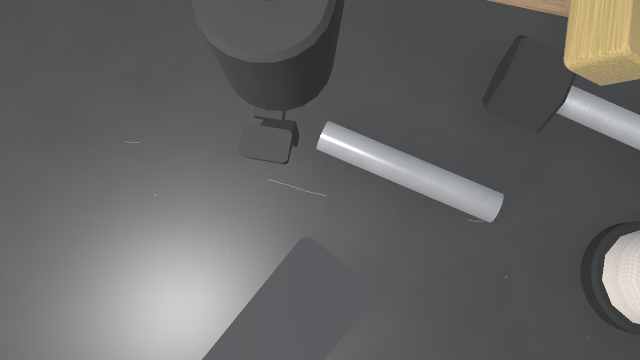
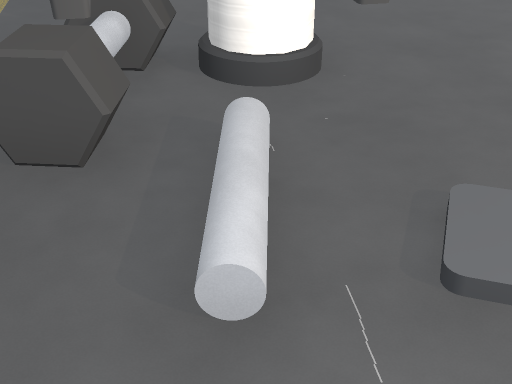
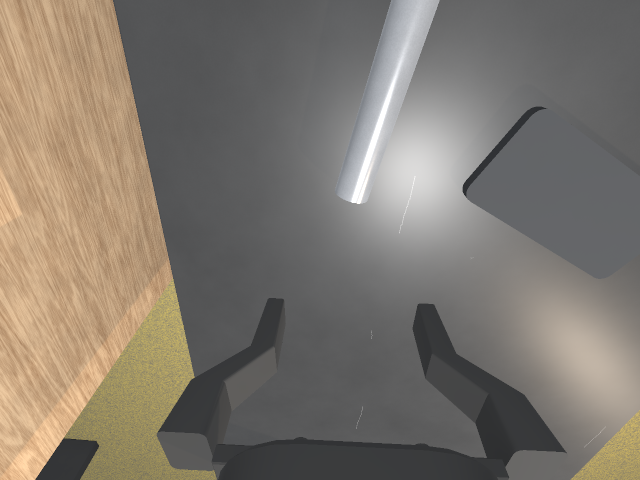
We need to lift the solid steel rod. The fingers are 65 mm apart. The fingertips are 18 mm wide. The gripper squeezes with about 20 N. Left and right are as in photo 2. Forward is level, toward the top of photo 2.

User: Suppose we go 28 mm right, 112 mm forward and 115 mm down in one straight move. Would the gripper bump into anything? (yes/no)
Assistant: yes
